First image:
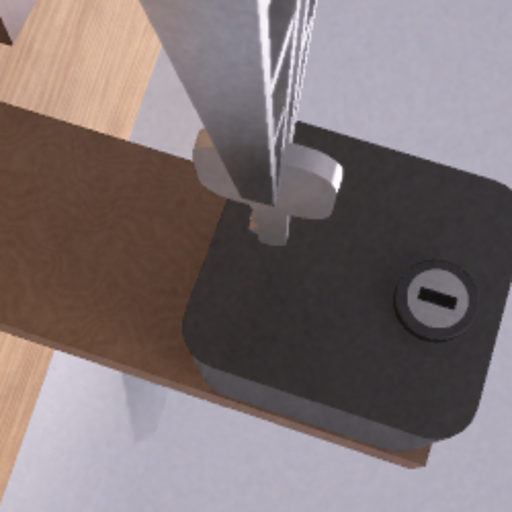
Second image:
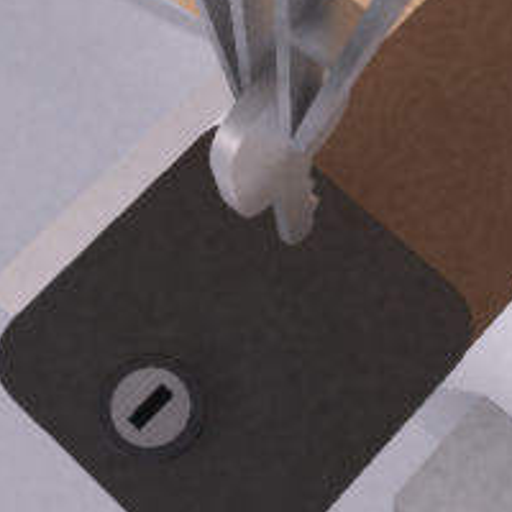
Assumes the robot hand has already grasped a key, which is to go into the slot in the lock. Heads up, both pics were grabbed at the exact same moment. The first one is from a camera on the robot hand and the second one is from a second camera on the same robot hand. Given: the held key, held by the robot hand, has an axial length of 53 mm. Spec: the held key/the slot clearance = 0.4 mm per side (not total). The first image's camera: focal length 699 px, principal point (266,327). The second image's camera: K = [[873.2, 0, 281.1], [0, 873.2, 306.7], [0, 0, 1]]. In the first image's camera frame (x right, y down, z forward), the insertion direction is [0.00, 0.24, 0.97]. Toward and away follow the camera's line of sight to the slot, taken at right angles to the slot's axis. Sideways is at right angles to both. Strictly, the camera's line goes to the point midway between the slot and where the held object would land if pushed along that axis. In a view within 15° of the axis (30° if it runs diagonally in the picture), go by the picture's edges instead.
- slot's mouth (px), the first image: (437,298)
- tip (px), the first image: (268,238)
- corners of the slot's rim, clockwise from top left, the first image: (420,286), (458,298), (454,310), (416,298)
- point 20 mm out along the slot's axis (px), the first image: (460,272)
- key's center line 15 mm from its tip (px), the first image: (268,219)
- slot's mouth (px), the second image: (150,406)
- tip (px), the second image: (301,230)
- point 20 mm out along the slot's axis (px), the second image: (132,391)
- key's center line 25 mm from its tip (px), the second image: (292,171)
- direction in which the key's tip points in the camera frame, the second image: [0.08, 0.28, 0.96]
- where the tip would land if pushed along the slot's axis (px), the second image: (301,242)
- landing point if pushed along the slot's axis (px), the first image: (268,249)

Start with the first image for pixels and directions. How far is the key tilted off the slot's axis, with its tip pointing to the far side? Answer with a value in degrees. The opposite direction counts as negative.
5

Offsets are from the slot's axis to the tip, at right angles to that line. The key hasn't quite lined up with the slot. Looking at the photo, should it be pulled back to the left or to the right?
It should be pulled back to the right.

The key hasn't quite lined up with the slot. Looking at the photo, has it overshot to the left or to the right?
It has overshot to the left.

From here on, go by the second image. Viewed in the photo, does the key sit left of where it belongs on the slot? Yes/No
No

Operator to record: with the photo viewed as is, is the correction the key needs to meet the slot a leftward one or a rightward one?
Leftward
